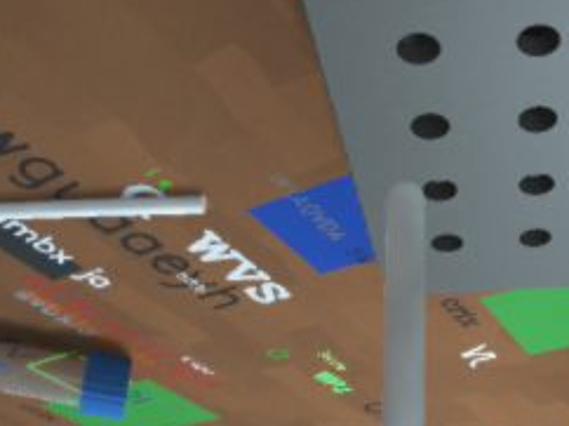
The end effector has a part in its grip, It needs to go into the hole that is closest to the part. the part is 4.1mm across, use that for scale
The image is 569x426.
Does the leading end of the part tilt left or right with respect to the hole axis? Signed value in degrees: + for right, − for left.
1
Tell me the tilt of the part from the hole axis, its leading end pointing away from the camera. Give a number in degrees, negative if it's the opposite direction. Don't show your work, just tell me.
-2
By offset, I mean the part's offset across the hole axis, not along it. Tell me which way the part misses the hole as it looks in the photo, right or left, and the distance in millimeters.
Left, 2 millimeters
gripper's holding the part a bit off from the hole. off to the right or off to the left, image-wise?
to the left
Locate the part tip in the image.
(405, 184)
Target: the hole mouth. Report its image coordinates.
(418, 49)
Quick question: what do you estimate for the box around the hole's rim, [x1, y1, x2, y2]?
[396, 32, 440, 64]
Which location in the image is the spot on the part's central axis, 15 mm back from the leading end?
(404, 305)
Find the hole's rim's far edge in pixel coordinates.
(418, 64)
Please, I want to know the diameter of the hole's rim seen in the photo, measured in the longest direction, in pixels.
45
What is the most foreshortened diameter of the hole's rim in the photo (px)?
32
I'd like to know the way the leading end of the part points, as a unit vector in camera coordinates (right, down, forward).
[0.01, -0.91, 0.42]
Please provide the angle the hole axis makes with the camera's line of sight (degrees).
43
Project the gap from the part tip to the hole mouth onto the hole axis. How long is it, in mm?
22 mm
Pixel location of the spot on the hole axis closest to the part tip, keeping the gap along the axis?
(420, 184)
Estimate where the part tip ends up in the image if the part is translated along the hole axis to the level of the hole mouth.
(405, 49)
